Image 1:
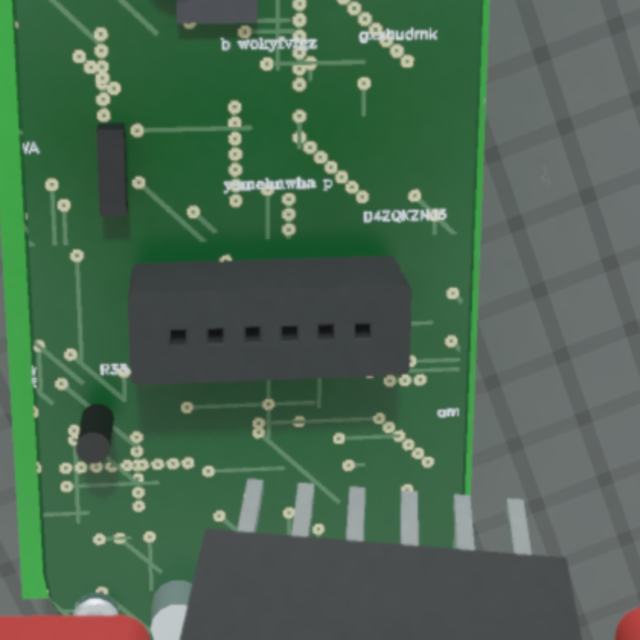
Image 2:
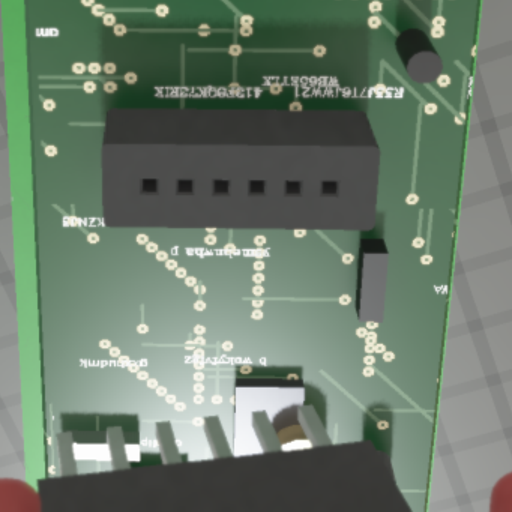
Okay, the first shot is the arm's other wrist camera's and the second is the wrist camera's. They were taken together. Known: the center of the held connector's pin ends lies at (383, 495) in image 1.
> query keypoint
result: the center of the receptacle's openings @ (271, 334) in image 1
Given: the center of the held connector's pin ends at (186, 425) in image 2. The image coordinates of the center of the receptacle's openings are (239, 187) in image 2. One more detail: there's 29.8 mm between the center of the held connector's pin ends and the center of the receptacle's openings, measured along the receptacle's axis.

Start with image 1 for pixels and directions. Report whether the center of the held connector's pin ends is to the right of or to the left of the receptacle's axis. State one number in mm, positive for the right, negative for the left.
5.6

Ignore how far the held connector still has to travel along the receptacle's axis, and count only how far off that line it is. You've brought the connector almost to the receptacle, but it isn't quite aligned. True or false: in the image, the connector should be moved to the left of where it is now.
True

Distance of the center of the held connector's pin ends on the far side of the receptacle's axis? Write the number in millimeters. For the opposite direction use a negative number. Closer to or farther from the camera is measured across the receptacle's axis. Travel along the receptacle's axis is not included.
-0.6

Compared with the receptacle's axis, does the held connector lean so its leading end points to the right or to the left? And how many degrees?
12 degrees right

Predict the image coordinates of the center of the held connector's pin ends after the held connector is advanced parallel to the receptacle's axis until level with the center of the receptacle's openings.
(327, 315)

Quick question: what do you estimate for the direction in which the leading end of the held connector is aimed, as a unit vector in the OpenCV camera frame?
[0.12, -0.34, 0.93]

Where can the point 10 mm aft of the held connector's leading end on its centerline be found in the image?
(380, 610)

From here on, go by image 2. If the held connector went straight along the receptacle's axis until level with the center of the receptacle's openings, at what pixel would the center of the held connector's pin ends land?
(184, 202)

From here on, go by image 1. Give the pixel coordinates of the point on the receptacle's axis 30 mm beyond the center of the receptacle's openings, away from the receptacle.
(305, 524)

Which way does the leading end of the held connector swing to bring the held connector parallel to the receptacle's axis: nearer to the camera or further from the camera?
further

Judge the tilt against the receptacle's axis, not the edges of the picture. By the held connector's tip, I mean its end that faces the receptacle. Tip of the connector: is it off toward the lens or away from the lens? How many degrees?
Toward the lens, 5°

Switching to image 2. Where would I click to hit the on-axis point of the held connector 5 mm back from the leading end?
(201, 470)

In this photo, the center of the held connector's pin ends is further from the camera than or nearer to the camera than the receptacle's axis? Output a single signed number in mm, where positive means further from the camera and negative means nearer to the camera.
1.4

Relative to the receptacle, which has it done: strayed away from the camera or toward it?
away
